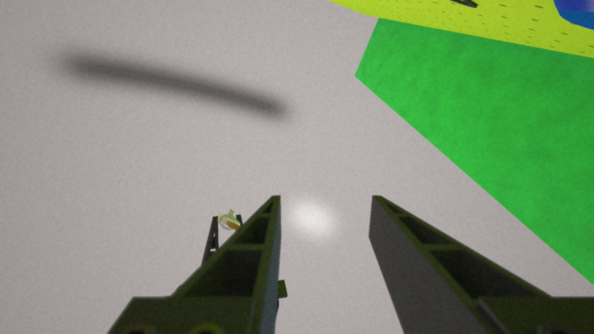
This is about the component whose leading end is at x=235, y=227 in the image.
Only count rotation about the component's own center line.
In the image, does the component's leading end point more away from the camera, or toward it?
Toward

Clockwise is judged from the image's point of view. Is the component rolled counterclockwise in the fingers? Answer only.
No

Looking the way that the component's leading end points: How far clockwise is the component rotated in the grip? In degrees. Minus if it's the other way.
-27
